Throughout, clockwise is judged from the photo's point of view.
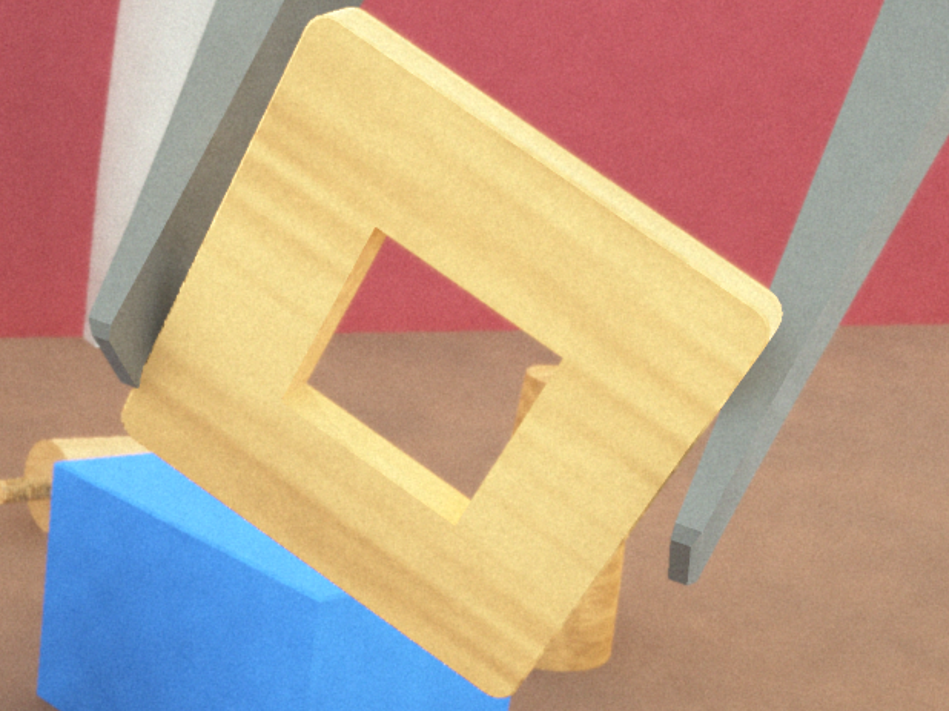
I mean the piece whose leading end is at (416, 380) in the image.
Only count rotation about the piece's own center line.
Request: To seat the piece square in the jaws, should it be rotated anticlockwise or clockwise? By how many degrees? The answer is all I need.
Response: 18° anticlockwise
